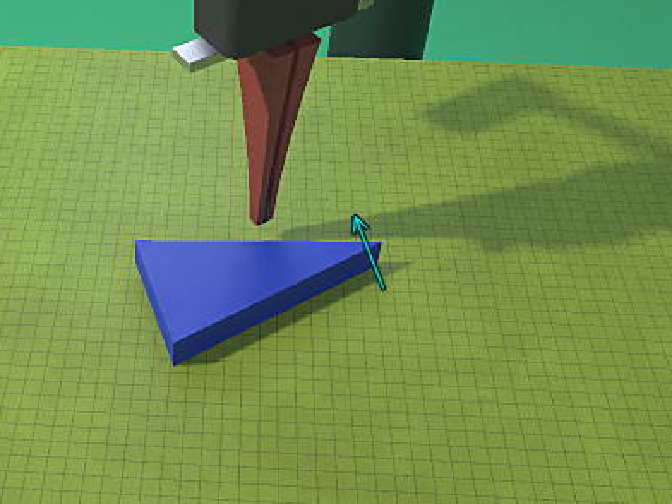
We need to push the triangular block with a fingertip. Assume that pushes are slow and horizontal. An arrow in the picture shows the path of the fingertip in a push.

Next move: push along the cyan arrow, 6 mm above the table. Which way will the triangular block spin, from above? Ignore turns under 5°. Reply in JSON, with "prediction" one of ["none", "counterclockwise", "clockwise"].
{"prediction": "counterclockwise"}

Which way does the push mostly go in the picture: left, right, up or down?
up

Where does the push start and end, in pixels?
From (383, 288) to (355, 217)
